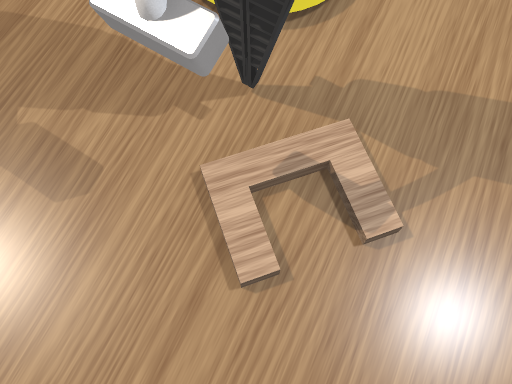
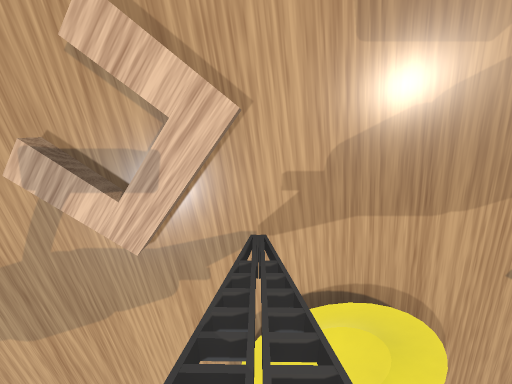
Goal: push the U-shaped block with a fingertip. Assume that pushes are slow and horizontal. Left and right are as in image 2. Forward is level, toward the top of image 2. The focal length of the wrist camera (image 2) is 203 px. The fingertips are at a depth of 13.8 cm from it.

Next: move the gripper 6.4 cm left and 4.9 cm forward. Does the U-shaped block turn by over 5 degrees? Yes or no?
No
